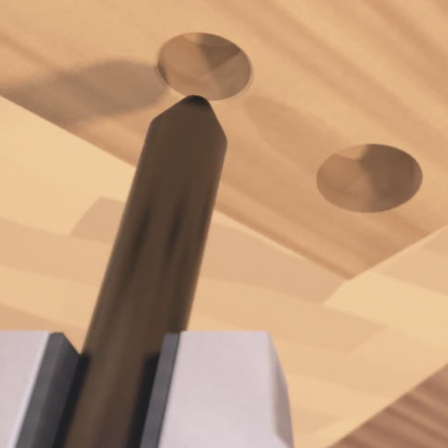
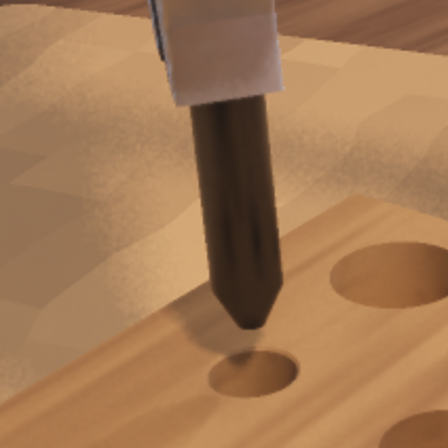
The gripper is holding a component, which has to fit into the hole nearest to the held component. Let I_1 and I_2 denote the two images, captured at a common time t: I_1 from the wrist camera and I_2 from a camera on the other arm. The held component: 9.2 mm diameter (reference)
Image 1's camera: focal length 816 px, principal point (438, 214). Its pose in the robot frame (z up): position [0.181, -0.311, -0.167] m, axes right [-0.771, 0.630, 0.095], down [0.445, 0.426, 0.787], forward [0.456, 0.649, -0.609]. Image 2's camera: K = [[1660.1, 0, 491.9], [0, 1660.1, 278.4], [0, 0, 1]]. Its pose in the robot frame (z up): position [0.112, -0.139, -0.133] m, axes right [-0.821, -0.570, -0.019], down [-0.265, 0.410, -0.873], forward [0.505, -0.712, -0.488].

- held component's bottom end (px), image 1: (196, 105)
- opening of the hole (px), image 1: (204, 70)
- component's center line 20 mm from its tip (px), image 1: (162, 236)
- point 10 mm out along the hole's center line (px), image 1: (197, 126)
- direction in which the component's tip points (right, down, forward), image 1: [0.00, -0.79, 0.62]
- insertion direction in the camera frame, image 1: [-0.09, -0.79, 0.61]
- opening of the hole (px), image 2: (252, 371)
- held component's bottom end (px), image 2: (251, 324)
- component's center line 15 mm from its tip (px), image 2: (239, 215)
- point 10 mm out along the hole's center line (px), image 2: (245, 305)
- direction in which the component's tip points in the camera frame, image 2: [0.04, 0.91, 0.41]
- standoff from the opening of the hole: 6.9 mm
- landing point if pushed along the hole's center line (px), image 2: (256, 369)
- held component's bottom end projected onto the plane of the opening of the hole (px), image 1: (201, 67)
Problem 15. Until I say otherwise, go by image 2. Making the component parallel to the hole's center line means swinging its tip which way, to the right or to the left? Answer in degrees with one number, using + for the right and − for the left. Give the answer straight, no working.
0
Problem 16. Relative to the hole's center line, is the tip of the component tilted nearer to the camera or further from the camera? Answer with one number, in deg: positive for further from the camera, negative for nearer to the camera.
-5
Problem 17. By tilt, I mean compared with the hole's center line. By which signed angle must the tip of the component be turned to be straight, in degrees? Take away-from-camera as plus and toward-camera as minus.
+5°
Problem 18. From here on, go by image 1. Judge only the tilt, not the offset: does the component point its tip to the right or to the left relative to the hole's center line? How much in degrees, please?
right, 5 deg
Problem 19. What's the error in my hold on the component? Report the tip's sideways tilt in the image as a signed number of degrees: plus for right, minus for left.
5°
